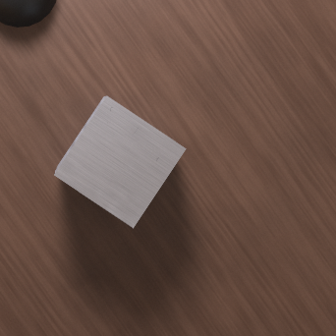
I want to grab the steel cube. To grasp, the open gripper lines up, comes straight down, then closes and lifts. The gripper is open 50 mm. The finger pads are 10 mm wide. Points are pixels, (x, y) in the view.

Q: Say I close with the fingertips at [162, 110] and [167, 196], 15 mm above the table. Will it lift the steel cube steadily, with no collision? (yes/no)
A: no
